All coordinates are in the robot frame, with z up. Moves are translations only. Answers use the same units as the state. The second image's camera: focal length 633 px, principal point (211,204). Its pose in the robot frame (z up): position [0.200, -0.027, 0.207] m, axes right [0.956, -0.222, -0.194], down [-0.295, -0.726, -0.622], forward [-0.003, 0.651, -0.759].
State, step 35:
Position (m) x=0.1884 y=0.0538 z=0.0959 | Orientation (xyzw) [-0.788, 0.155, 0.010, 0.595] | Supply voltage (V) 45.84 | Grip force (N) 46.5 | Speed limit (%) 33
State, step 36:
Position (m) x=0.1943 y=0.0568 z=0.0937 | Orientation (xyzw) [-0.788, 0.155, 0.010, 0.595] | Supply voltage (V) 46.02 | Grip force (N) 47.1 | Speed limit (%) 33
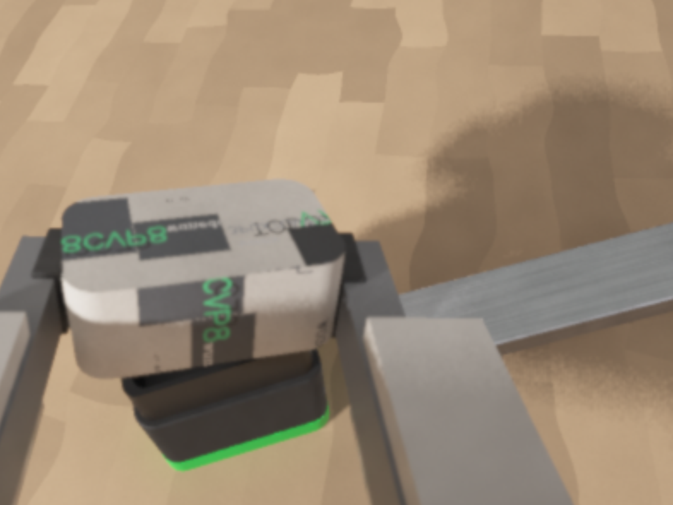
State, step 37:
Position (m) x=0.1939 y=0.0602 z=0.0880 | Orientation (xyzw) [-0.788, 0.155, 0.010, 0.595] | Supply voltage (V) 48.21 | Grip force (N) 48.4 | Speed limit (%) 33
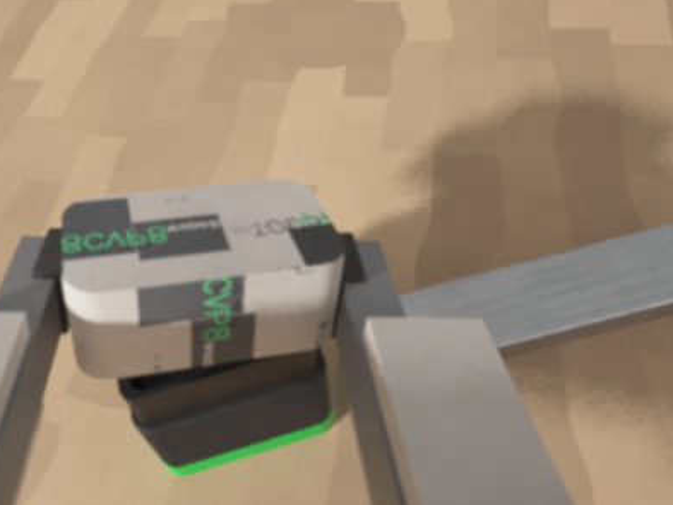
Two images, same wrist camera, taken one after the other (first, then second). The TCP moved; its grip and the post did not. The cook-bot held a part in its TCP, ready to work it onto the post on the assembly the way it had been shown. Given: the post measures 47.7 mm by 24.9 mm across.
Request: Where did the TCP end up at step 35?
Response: x=0.1884 y=0.0538 z=0.0959
